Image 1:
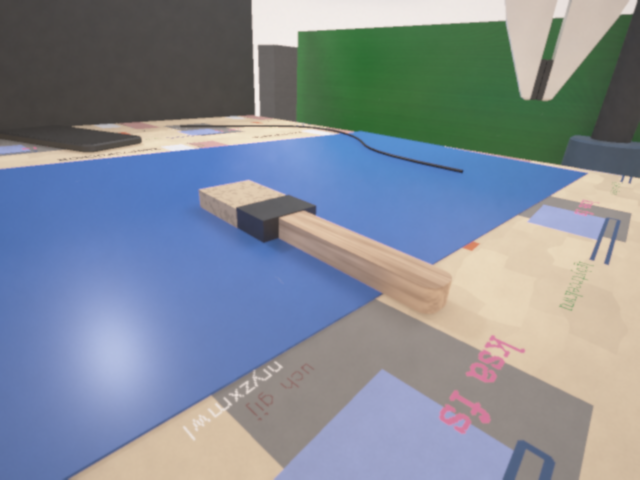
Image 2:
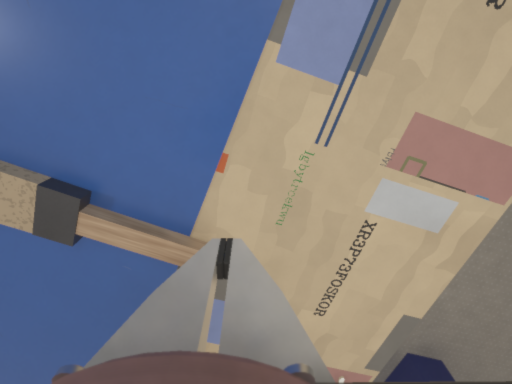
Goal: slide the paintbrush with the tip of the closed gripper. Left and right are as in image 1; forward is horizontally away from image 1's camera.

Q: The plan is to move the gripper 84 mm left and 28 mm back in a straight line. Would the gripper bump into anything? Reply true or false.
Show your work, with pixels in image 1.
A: Path of the gripper's tip: [535, 99] to [349, 94]
Height above the table: 77 mm to 77 mm
Nothing is in the way.
Answer: false
